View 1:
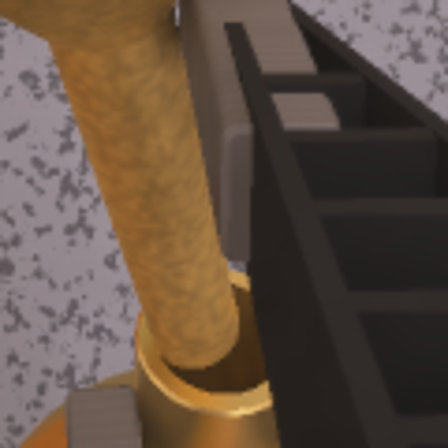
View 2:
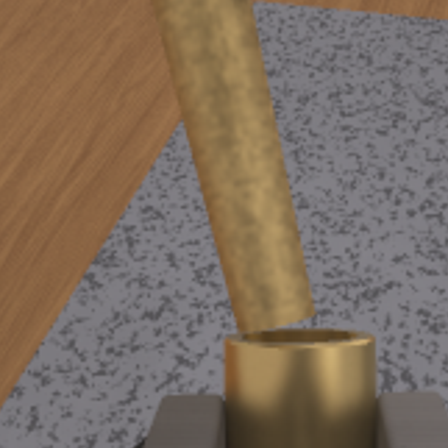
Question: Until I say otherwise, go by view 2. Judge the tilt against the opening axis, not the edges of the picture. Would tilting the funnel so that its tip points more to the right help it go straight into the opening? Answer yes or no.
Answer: no
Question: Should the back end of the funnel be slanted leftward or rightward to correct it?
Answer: It should be slanted rightward.
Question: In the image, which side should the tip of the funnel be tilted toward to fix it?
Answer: Left
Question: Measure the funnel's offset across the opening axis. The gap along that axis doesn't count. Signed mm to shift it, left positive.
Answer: -3 mm
